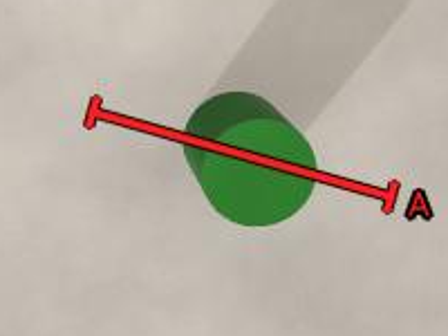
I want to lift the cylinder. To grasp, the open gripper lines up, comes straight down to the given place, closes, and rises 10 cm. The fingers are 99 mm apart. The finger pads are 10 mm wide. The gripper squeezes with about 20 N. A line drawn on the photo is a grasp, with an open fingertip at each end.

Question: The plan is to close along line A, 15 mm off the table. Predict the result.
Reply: It's held firmly, and lifts cleanly.
